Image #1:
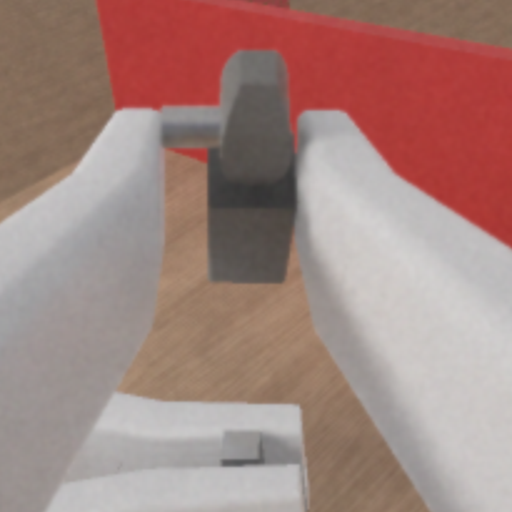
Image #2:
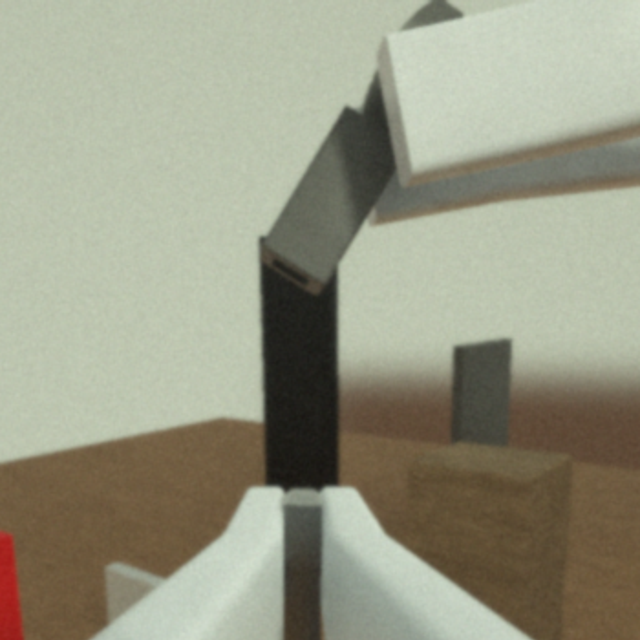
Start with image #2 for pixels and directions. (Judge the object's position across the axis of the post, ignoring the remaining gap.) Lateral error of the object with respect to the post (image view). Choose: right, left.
Left
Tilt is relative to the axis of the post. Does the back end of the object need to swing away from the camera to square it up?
No
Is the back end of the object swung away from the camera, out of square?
Yes
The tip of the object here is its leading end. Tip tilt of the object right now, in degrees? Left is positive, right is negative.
+31°
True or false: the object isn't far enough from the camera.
False
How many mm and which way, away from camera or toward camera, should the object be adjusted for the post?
4.8 mm toward the camera.
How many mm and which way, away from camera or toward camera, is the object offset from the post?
4.8 mm away from the camera.
